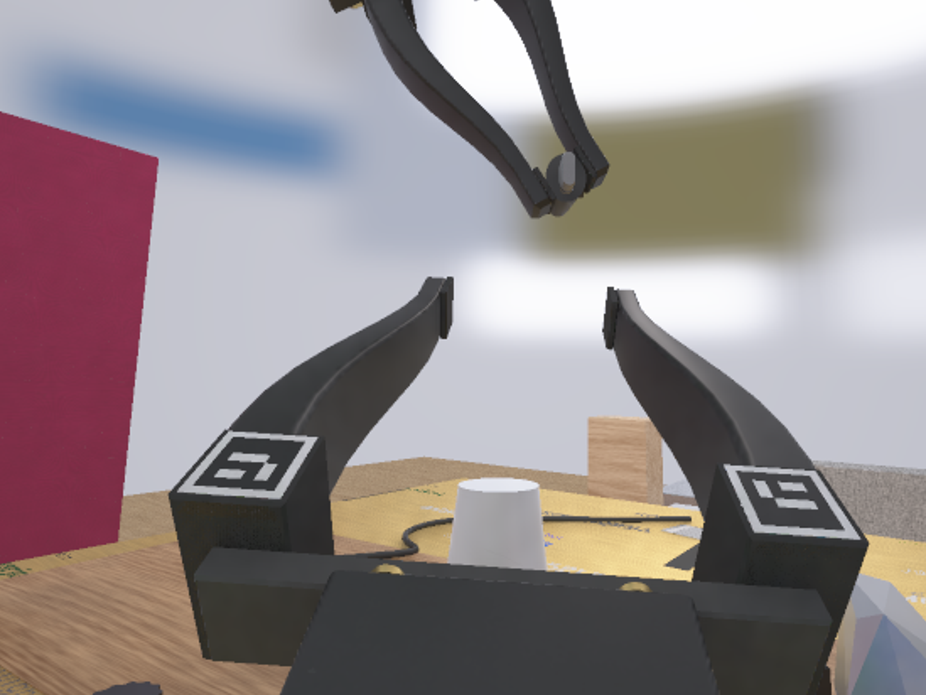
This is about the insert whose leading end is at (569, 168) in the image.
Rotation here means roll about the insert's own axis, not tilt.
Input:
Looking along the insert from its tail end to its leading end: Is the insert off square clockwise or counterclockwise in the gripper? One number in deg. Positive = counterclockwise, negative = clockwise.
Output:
31
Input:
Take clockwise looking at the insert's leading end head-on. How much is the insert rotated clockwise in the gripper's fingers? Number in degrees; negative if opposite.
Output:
31
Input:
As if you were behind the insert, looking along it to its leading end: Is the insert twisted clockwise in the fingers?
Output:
no
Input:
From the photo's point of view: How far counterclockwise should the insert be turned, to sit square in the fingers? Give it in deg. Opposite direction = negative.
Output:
31
